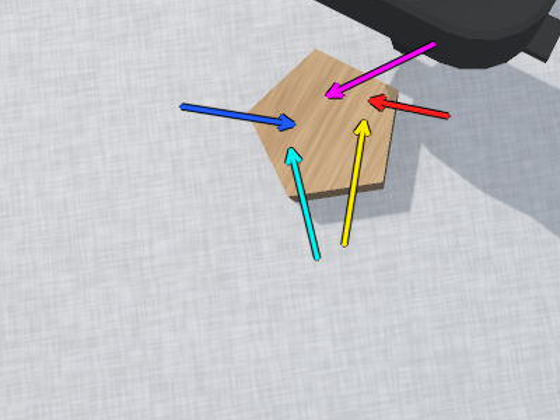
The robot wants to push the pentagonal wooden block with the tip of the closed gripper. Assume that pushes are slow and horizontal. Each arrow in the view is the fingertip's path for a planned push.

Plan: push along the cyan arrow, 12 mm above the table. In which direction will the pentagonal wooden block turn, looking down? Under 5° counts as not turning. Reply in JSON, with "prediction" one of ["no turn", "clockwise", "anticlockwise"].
{"prediction": "clockwise"}

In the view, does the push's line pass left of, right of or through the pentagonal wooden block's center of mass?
Left of it

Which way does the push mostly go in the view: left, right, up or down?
up

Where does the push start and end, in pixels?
From [317, 258] to [291, 150]
